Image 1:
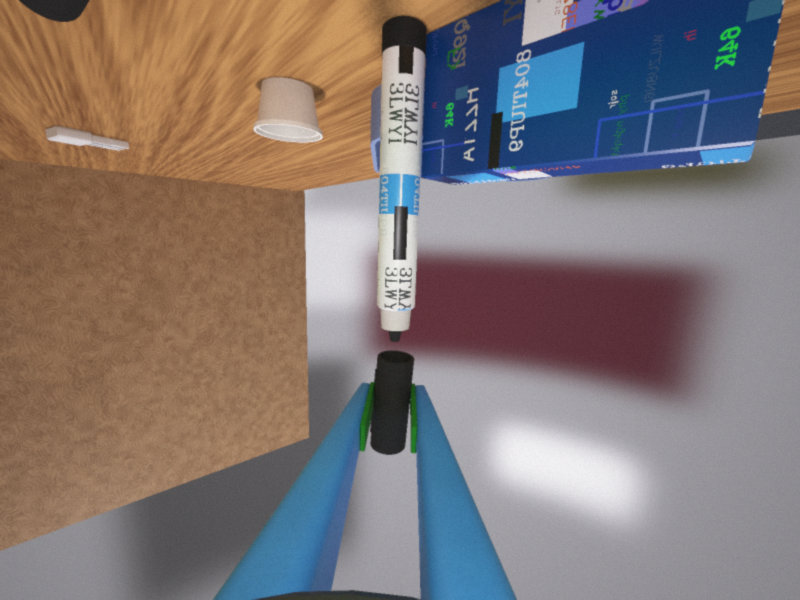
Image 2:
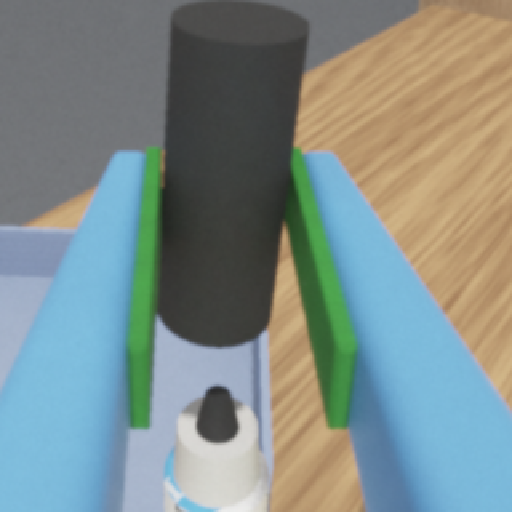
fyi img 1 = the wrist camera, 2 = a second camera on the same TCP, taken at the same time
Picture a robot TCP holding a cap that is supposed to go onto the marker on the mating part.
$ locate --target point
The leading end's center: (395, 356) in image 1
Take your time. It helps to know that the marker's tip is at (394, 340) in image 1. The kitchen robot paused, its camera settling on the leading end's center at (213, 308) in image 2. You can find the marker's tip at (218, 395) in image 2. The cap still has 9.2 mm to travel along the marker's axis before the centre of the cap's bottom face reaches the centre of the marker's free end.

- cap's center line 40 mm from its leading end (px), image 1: (388, 440)
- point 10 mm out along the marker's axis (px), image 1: (394, 364)
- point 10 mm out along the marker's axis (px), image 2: (219, 337)
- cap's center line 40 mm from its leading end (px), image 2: (238, 33)
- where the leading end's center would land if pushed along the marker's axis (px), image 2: (212, 359)
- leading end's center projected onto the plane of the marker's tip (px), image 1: (396, 336)

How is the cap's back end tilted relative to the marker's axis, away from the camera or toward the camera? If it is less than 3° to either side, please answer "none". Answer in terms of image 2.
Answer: none

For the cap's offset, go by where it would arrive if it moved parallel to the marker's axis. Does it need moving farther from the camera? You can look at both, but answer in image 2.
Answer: No.

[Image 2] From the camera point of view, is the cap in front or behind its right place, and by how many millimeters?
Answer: Behind, 7 mm

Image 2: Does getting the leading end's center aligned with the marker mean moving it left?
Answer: no

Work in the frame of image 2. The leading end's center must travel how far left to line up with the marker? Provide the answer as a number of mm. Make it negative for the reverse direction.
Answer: -1
